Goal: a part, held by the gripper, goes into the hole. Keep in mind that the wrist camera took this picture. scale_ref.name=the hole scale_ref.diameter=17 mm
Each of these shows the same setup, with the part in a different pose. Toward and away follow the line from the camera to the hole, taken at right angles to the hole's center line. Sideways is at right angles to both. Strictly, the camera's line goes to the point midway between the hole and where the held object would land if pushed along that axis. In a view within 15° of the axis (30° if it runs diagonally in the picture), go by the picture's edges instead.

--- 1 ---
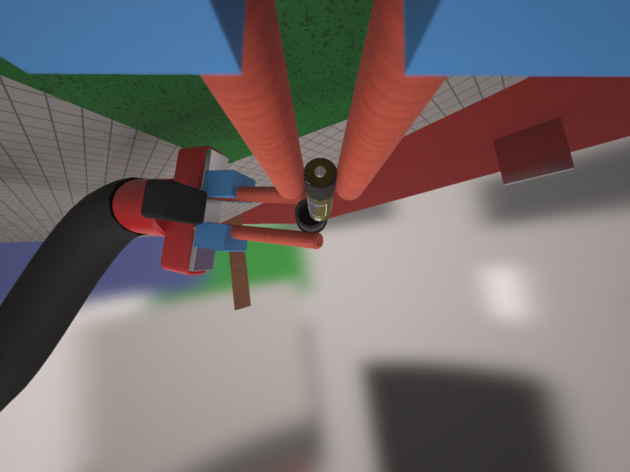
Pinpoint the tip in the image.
[320, 210]
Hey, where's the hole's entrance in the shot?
[310, 213]

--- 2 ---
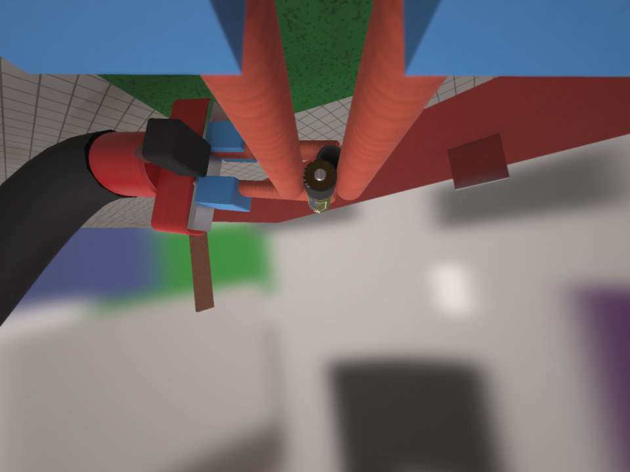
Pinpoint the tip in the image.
[319, 202]
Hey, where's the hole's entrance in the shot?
[332, 160]

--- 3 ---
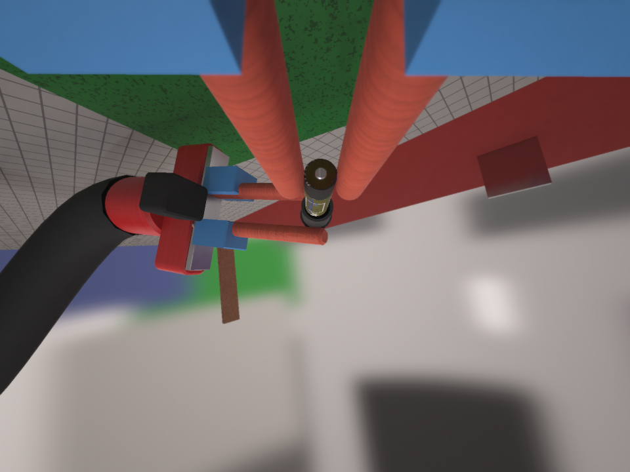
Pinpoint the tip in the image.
[316, 205]
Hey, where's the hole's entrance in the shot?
[317, 206]

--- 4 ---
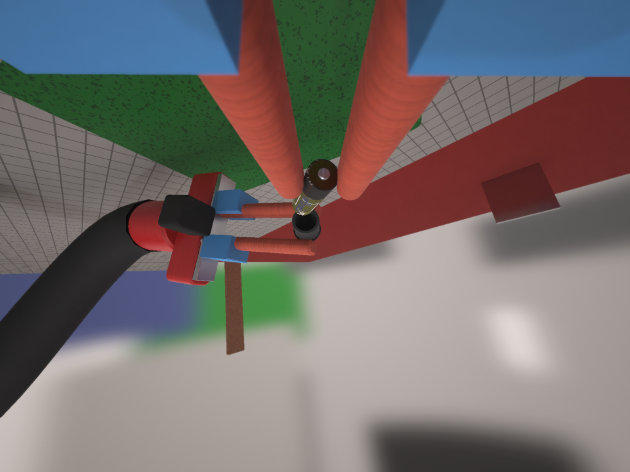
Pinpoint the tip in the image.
[303, 204]
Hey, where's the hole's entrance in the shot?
[305, 220]

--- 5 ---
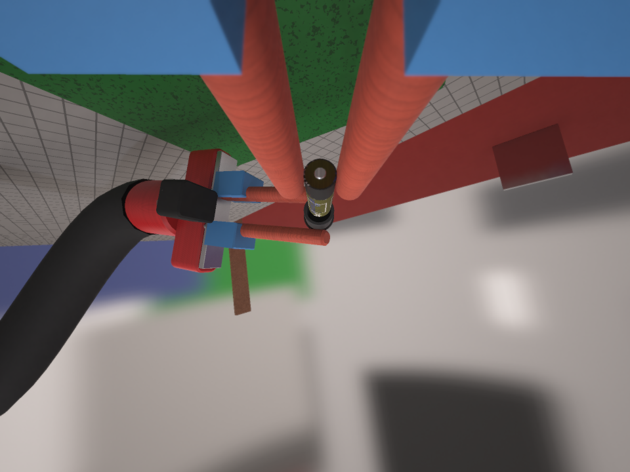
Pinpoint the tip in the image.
[319, 206]
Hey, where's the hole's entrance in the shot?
[318, 210]

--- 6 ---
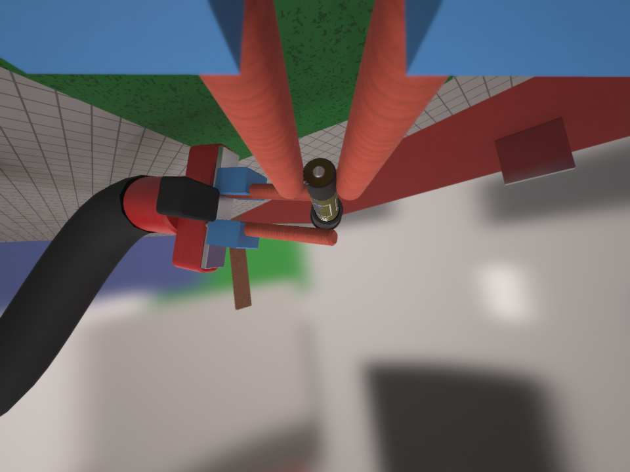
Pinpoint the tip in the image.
[327, 210]
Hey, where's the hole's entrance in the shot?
[327, 209]

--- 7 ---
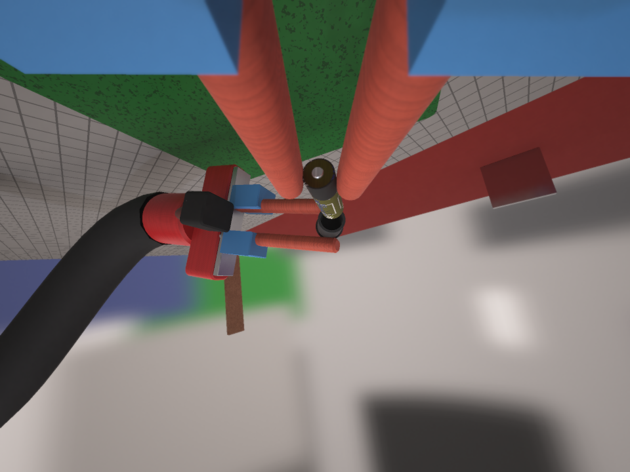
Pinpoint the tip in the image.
[332, 208]
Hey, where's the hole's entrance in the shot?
[331, 219]

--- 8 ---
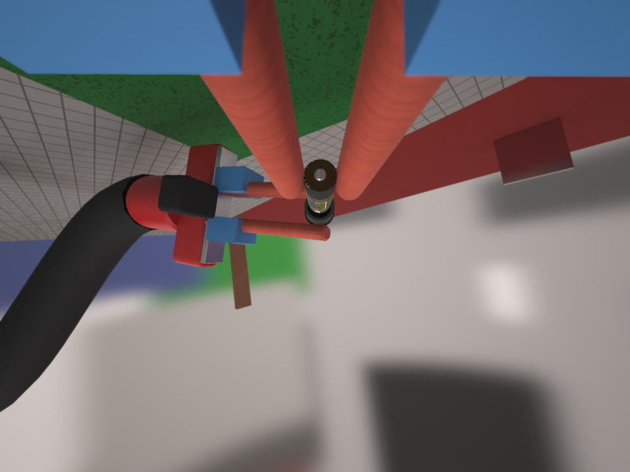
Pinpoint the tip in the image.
[319, 202]
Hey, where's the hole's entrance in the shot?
[319, 205]
